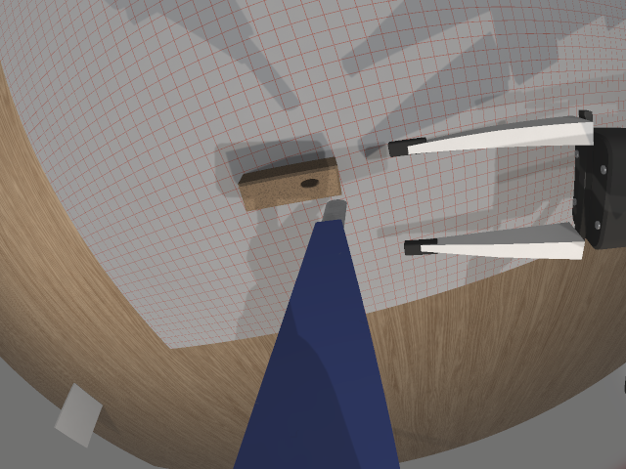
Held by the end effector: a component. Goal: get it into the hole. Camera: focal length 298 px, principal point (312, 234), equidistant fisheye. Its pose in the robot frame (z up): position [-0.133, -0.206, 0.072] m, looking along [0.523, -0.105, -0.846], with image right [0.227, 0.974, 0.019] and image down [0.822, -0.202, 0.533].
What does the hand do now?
Tilt the component's back end 10° right, pivoting on its tip. Move the component 15.6 mm left and 2.3 mm to the near side. Then push it straight in.
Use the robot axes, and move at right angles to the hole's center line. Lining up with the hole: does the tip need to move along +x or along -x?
-x
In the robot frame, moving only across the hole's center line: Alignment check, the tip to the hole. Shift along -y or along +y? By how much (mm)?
15.2 mm -y
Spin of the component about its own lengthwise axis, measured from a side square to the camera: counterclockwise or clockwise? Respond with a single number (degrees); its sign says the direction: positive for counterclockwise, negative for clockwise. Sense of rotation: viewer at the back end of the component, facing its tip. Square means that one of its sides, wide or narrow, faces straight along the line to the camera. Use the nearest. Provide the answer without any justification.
+18
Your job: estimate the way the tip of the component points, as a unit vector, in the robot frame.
[0.05, 0.16, -0.99]
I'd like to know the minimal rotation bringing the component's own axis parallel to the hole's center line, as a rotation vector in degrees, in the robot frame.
[-9, 3, 0]
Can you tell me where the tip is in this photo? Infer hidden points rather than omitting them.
(336, 203)
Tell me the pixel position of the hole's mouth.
(310, 183)
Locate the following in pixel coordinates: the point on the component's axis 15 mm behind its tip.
(334, 214)
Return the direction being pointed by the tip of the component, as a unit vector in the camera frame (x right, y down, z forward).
[0.15, -0.52, 0.84]
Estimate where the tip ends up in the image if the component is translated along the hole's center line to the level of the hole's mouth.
(332, 183)
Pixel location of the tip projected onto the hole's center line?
(310, 202)
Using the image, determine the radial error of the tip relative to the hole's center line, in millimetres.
15.7
